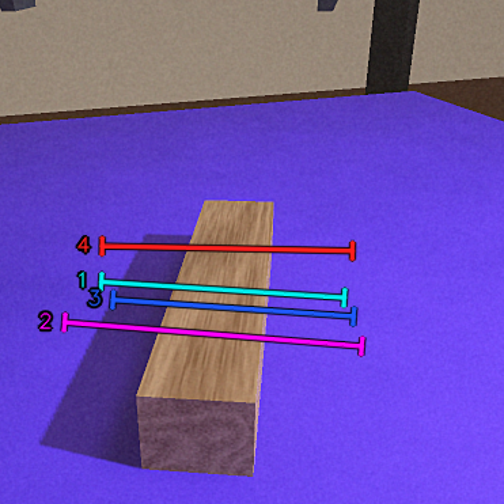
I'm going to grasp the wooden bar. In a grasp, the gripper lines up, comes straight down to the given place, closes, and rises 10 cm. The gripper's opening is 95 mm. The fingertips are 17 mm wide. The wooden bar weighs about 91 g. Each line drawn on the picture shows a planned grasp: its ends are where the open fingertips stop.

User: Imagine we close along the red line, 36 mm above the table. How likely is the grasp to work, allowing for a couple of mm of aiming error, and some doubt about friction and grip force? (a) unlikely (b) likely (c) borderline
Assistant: a
